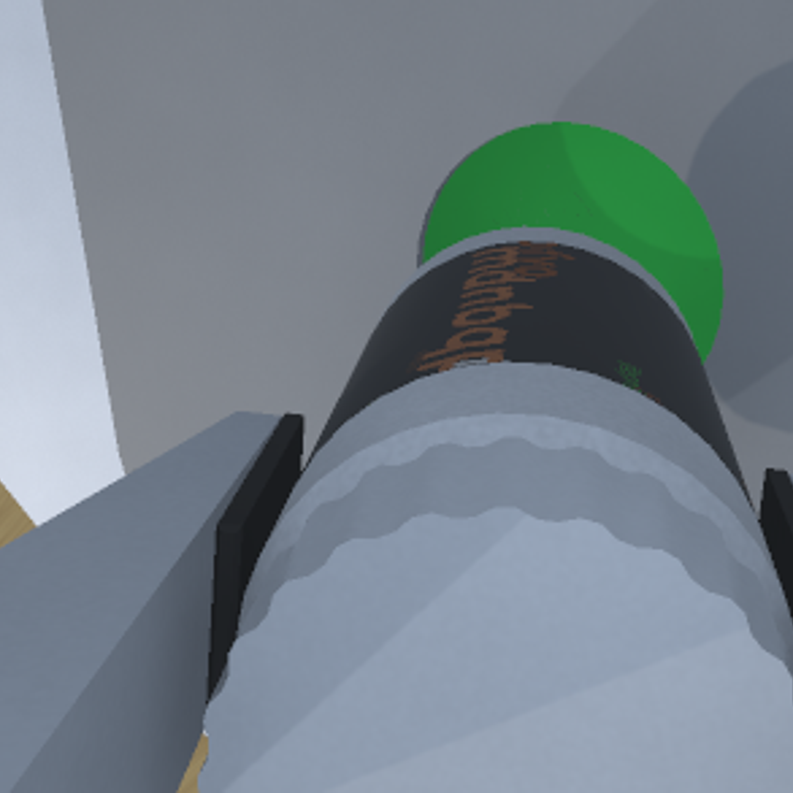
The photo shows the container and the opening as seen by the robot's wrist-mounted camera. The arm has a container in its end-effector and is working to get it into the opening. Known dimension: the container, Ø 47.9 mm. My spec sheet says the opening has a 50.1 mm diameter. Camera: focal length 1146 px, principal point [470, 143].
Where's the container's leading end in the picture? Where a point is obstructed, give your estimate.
[532, 385]
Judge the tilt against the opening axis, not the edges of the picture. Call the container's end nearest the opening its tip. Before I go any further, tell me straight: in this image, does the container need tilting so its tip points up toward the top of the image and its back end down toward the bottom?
No
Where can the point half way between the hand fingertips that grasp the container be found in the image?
[524, 518]
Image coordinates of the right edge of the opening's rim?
[723, 293]
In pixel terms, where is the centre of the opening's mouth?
[562, 279]
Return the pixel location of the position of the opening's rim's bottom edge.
[561, 432]
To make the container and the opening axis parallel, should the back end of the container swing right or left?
Left
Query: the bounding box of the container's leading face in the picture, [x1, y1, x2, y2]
[382, 238, 685, 527]
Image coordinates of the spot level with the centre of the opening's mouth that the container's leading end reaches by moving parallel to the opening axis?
[566, 350]
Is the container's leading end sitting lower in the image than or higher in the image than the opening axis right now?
Lower
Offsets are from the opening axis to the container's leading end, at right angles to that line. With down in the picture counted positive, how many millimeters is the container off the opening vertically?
11.5 mm
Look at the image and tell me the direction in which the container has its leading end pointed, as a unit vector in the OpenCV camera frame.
[0.08, -0.15, 0.99]
